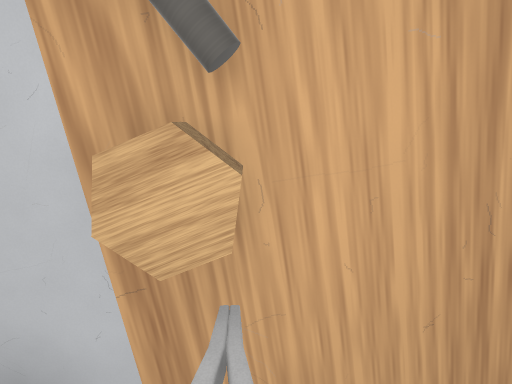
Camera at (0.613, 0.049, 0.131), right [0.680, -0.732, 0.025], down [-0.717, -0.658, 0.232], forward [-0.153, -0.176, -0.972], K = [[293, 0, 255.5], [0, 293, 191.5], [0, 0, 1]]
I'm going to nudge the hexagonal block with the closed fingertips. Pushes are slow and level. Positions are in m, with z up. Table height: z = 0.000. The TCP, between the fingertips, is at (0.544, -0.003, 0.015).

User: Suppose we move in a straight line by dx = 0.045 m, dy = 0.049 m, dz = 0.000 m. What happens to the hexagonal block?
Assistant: It slides, and turns counterclockwise by about 45° (seen from above).
